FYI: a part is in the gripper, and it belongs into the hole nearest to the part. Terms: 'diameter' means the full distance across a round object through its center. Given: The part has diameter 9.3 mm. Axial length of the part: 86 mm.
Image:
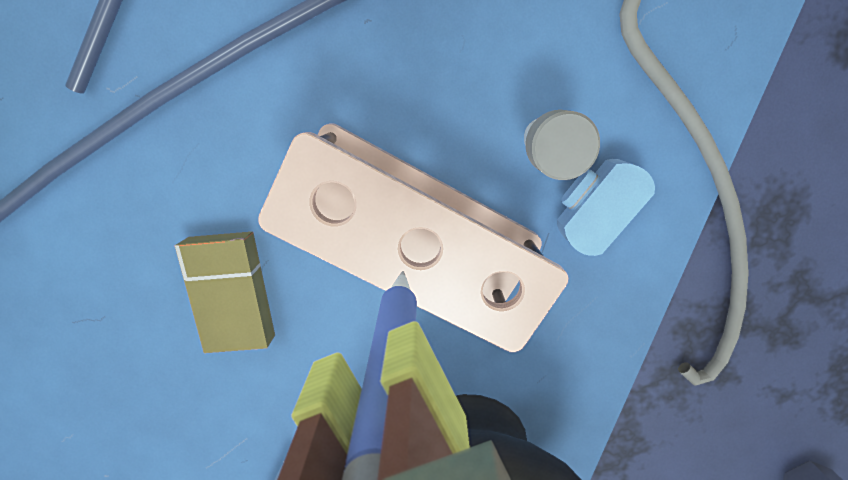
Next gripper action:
Shift the part 5 mm to the right. Then guide it straight in.
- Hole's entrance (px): (420, 249)
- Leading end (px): (402, 272)
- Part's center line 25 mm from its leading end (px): (398, 309)
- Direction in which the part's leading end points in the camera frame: [0.00, -0.31, 0.95]
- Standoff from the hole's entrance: 28 mm
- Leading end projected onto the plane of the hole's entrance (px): (406, 243)
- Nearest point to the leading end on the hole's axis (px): (419, 278)
